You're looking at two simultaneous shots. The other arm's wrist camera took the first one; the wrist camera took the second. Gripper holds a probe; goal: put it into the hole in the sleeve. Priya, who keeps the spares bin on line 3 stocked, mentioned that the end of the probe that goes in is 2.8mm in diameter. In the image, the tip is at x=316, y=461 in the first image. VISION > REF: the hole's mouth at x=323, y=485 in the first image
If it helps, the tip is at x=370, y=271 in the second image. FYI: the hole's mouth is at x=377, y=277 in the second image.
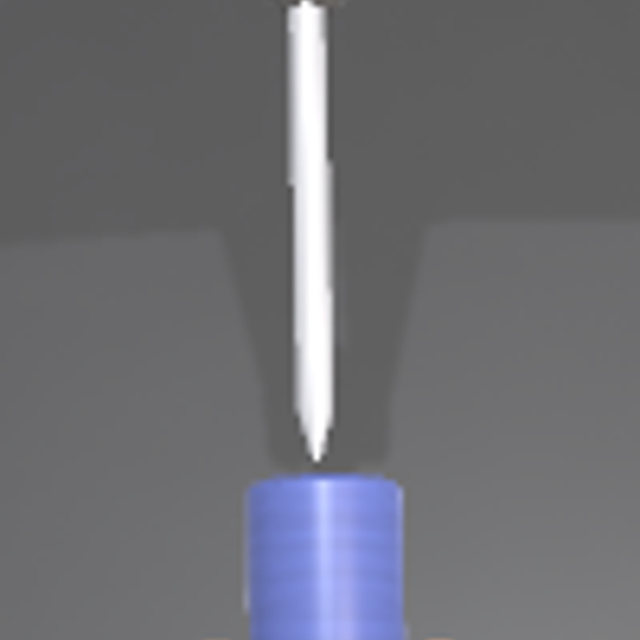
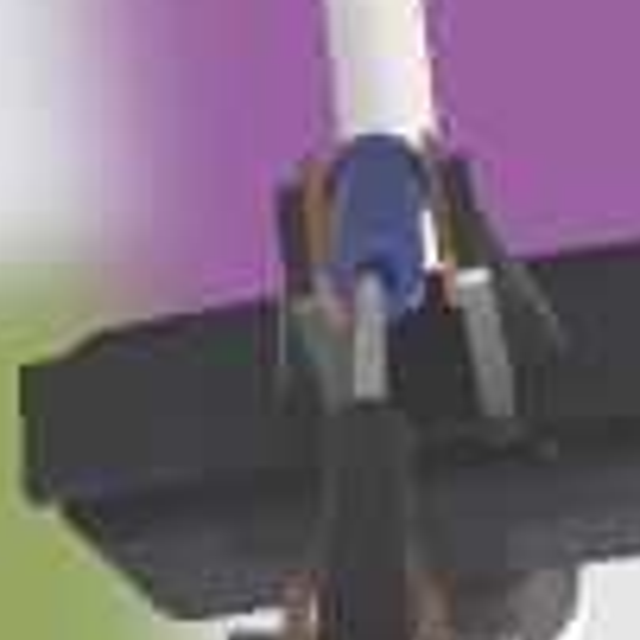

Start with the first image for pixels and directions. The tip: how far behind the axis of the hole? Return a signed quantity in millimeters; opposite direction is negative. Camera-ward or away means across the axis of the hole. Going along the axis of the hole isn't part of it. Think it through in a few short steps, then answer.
The first image: tip at x=316, y=461, hole at x=323, y=485
The second image: tip at x=370, y=271, hole at x=377, y=277
Let g be the gap along the axis, d the offset away from the first image's camera, and s the offset to the right in the first image
s ≈ -0.5 mm
In the first image it looks 1.9 mm out along the axis: 0.99 g - 0.15 d = 1.9
In the second image it looks -0.6 mm out along the axis: 0.39 g - 0.9 d - 0.18 s = -0.6
Solving: g = 2.2 mm, d = 1.7 mm
Answer: 1.7
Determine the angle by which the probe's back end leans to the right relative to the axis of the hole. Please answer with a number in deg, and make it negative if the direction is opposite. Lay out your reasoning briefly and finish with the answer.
Tip at x=316, y=461
30 mm back along its center line: x=308, y=98
If it were straight, that would be at x=308, y=98
The difference has a component of 0.0 px to the right
At about 12.6 px/mm, that's 0.0 / 12.6 = 0.0 mm
Its back end leans asin(0.0 / 30) = 0° that way
Answer: 0
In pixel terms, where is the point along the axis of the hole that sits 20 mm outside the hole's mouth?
x=317, y=232
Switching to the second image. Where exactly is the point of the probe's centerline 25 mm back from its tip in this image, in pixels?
x=368, y=364
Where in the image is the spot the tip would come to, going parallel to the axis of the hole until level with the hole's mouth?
x=370, y=264
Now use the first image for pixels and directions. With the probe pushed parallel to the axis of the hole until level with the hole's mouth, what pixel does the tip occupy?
x=317, y=489
